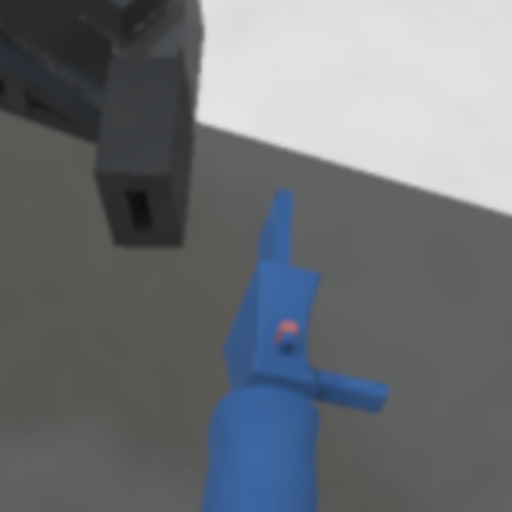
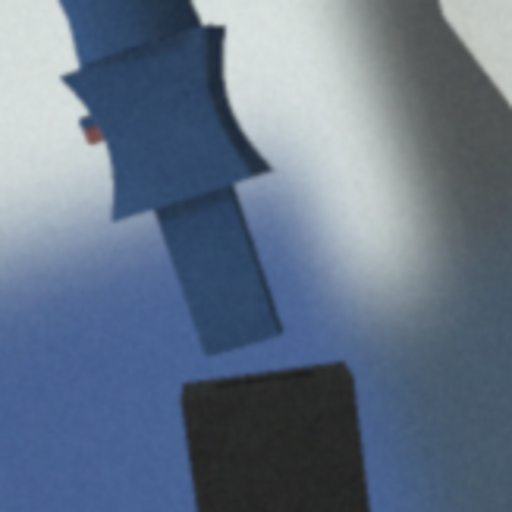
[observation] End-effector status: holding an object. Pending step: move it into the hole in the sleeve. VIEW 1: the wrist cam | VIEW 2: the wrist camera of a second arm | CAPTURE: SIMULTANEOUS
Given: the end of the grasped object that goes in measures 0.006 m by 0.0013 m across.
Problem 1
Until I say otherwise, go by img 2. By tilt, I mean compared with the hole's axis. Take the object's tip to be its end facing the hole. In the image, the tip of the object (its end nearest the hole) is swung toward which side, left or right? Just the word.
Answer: right
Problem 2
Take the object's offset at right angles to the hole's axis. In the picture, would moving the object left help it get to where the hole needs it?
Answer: No
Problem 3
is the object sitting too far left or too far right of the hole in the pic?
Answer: too far left
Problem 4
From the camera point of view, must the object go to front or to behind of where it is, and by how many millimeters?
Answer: To front, 12 mm
